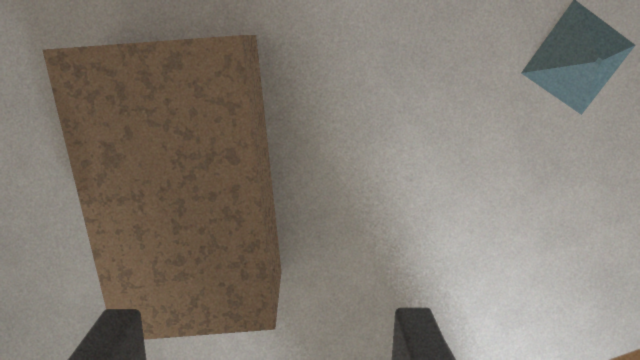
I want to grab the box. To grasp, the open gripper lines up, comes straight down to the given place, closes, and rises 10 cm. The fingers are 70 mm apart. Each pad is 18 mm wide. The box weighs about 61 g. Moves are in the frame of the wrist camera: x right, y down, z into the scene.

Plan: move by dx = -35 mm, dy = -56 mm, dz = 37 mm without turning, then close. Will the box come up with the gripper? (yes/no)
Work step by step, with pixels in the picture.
Open fingertips: (88, 148) and (282, 149)
Their height above the table: 18 mm
Way in: clear.
The fingers overlap it by 24 mm from their tips.
Width at the pads: 58 mm
Once gripped, the pads press on it about 5° from head-on.
Weight: about 61 g
Center of mass: (187, 184), 13 mm horizontally from the middle of where it's gripped
The pads can hold that.
Answer: yes

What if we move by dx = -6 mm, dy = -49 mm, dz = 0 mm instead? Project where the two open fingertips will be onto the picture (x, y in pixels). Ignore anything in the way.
(123, 165) and (371, 166)

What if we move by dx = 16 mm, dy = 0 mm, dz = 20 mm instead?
(217, 319) and (431, 317)
